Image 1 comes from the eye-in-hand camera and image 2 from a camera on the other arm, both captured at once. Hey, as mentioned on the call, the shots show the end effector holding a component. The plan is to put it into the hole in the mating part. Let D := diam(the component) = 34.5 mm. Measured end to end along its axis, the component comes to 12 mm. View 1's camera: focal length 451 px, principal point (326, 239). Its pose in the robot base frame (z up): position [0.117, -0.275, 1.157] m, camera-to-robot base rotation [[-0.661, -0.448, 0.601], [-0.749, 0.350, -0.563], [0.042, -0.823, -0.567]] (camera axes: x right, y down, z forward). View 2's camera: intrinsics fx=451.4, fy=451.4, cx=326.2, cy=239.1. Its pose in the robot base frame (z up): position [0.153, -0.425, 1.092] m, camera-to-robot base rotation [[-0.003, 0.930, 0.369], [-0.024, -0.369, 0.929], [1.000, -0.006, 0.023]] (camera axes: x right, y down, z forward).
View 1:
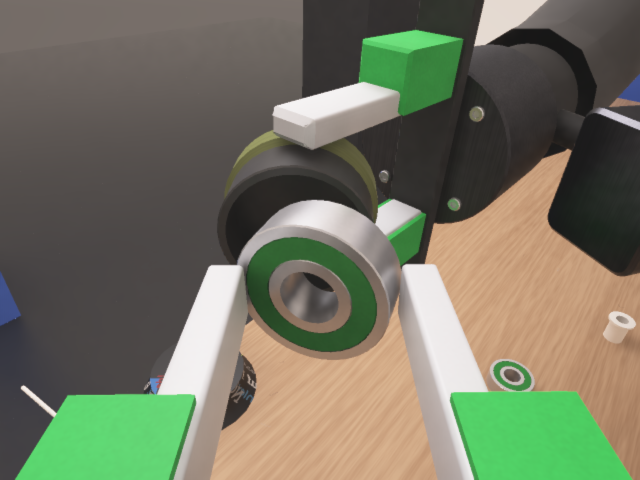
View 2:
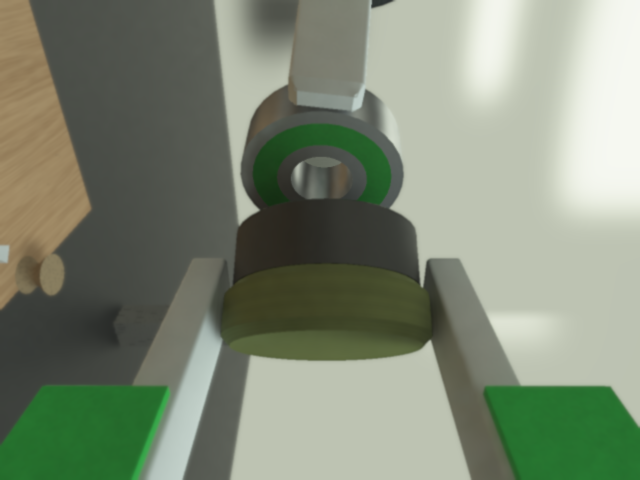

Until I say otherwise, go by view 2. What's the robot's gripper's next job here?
Tilt the component's rear end 17° closer to the camera, pivoting on its leading end. Shift the component 1.1 mm right and 8.2 mm farther from the camera. Then slide it straight in.
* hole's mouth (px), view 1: (295, 238)
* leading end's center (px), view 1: (327, 268)
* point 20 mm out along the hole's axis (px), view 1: (286, 291)
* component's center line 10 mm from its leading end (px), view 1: (311, 294)
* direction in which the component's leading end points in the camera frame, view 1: [0.33, -0.49, 0.81]
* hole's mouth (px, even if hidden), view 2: (326, 238)
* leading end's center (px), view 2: (321, 180)
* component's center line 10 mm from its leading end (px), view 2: (323, 150)
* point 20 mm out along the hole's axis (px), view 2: (326, 160)
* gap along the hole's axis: 9.8 mm
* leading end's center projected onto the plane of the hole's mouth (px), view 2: (321, 222)
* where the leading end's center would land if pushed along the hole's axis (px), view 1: (328, 244)
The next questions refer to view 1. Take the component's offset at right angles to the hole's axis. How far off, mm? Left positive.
-8.3 mm
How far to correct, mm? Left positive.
8.3 mm
